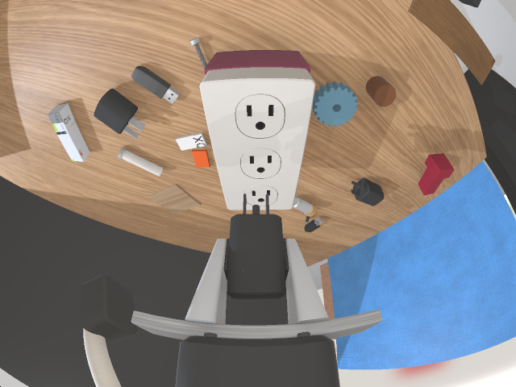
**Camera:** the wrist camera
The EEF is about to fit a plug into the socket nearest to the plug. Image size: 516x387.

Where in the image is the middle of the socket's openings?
[260, 164]

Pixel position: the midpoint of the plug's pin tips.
[256, 201]

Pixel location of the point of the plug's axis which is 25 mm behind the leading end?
[256, 240]

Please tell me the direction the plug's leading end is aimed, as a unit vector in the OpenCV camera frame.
[-0.01, -0.81, 0.58]

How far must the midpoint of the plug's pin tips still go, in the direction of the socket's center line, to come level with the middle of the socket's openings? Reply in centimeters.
3.60 cm

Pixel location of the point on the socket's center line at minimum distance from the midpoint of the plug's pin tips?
[261, 206]

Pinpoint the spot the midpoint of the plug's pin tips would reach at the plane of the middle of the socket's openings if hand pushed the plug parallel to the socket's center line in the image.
[256, 159]

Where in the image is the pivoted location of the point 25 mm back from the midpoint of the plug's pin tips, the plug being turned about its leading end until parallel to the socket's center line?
[256, 239]

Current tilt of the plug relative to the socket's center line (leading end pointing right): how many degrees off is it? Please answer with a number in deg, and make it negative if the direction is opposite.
-0.3

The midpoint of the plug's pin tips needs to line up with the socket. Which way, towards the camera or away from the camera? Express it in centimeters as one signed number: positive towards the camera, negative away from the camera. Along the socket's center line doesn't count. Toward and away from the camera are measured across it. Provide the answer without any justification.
-0.55

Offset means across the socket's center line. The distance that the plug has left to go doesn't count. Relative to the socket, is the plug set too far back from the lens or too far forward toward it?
Too far forward toward the lens, 5.5 mm.

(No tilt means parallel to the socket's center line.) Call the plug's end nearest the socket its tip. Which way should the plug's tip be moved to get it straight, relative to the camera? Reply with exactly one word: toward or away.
away

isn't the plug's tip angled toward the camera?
yes
